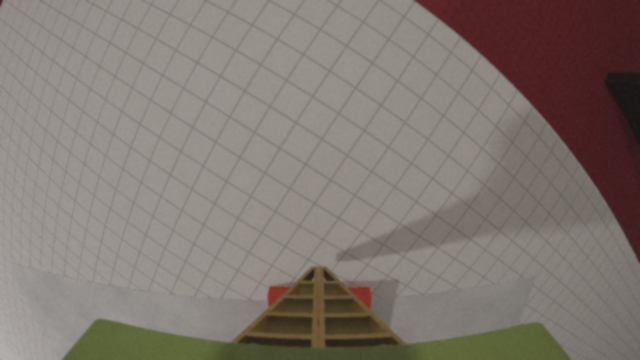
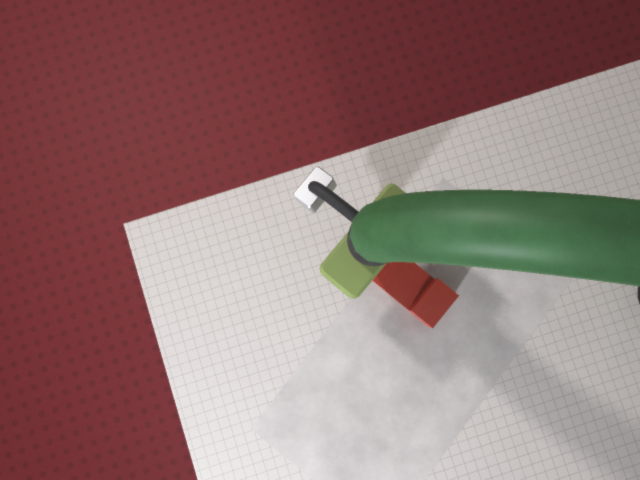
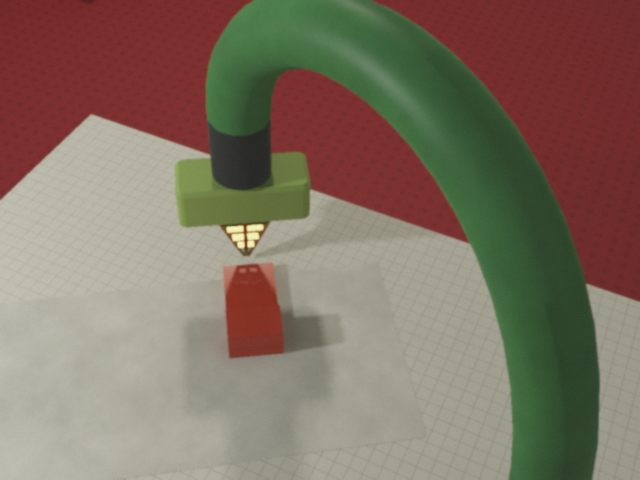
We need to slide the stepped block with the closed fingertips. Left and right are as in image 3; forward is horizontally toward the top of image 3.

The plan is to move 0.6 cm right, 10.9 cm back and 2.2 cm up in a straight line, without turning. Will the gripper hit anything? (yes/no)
yes
